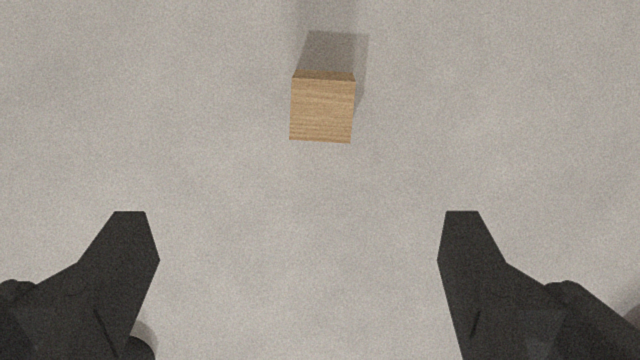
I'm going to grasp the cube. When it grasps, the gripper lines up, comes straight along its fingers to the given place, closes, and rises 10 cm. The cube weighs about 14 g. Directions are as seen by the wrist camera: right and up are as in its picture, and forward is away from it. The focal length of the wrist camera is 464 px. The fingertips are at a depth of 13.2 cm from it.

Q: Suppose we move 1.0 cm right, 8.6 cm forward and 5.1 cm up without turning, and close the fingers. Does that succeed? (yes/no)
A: yes

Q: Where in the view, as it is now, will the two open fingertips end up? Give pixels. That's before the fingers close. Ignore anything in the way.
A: [240, 107] and [414, 106]

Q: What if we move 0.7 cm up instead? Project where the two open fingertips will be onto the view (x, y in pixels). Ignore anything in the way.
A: [153, 214] and [440, 214]
